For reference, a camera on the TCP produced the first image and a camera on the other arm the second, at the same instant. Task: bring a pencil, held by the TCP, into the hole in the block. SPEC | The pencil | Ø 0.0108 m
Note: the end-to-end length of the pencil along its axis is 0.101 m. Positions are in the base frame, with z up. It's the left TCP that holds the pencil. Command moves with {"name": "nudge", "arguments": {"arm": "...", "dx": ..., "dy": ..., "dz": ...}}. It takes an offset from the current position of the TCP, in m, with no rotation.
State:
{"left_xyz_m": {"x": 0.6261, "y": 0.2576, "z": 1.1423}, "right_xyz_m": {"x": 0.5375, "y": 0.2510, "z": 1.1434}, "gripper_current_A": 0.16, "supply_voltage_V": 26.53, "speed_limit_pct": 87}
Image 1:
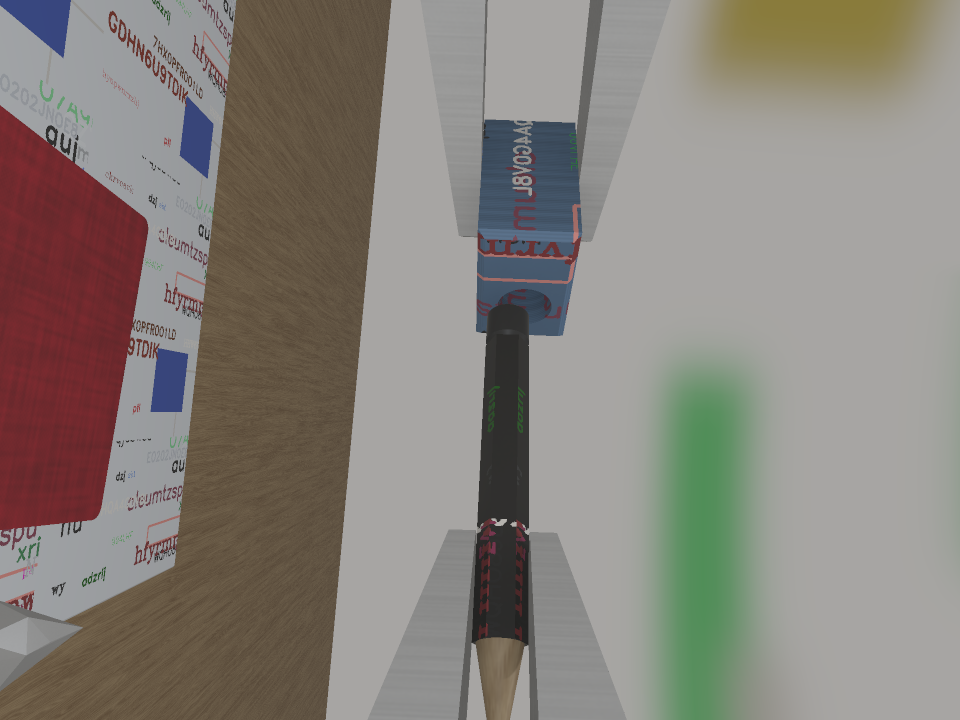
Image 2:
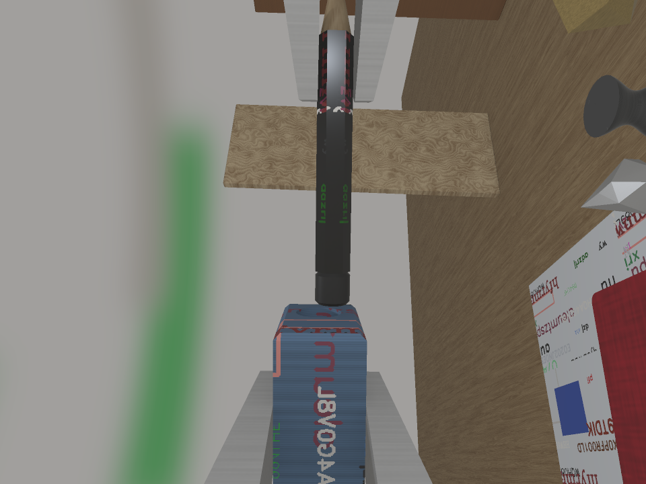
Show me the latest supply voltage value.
26.53 V
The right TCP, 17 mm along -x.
{"name": "nudge", "arguments": {"arm": "right", "dx": -0.0170, "dy": 0.0000, "dz": 0.0000}}
